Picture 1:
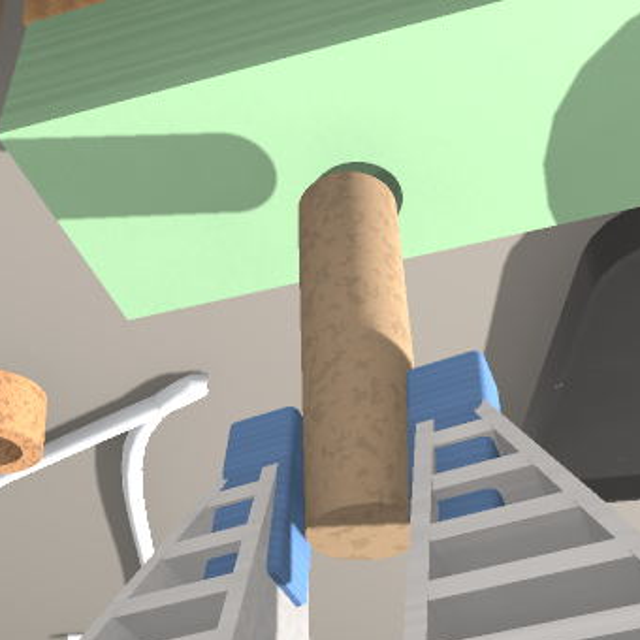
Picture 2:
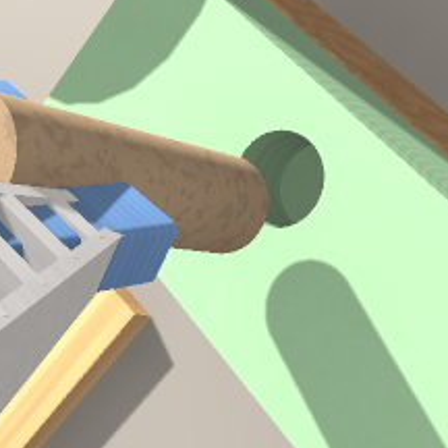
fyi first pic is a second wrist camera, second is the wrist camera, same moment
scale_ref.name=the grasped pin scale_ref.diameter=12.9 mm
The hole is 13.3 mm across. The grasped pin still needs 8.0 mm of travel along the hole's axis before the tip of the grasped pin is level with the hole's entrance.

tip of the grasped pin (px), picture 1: [347, 211]
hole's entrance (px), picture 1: [356, 201]
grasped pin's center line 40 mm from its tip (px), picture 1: [364, 474]
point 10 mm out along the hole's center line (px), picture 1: [360, 250]
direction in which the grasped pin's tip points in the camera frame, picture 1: [-0.06, -0.85, 0.53]
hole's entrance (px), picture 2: [277, 178]
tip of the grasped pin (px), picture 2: [222, 204]
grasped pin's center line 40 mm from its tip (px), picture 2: [16, 164]
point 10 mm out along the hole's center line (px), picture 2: [238, 170]
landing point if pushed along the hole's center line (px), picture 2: [254, 209]
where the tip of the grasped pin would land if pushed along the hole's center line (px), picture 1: [344, 171]

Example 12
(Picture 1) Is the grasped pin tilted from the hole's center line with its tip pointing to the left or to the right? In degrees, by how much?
0 degrees

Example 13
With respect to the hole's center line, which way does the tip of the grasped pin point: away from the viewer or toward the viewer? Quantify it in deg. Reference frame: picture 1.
toward, 2 degrees

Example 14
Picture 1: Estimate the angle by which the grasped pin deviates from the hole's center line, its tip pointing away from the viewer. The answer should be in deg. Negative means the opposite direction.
-2

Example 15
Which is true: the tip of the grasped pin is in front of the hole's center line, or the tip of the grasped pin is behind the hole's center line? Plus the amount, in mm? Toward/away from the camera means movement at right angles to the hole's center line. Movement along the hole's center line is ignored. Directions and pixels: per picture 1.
in front, 5.1 mm

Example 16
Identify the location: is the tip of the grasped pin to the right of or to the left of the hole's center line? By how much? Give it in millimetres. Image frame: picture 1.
left, 1.3 mm

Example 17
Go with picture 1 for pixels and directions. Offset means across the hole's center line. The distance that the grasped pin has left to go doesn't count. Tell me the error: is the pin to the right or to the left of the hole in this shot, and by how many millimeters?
To the left, 1.3 millimeters
